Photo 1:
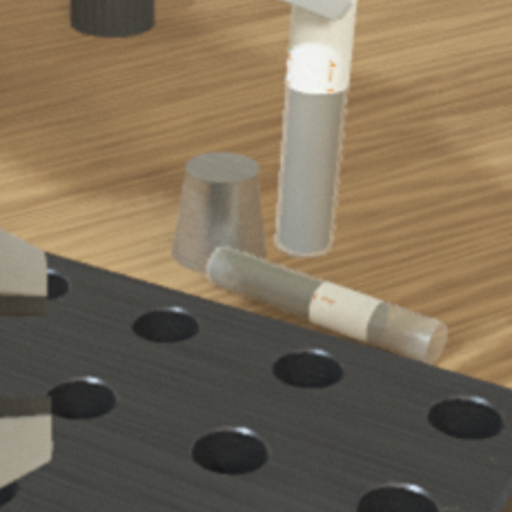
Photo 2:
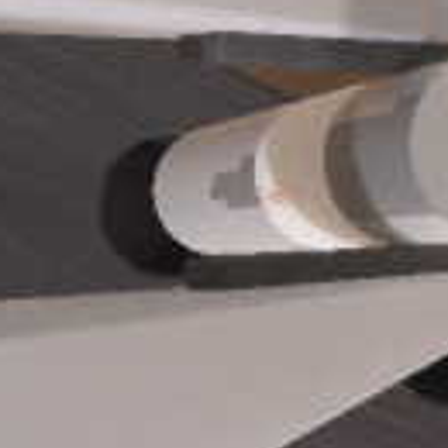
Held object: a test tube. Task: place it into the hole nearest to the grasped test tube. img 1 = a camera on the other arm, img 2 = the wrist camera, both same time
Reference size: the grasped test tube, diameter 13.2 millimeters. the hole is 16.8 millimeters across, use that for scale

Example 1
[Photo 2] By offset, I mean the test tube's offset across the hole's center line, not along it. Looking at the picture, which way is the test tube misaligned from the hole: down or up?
Up
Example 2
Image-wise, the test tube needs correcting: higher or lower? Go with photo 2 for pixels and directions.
Lower
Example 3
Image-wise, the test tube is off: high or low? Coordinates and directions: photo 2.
High
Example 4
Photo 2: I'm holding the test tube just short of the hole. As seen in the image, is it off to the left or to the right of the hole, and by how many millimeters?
To the left, 3 mm
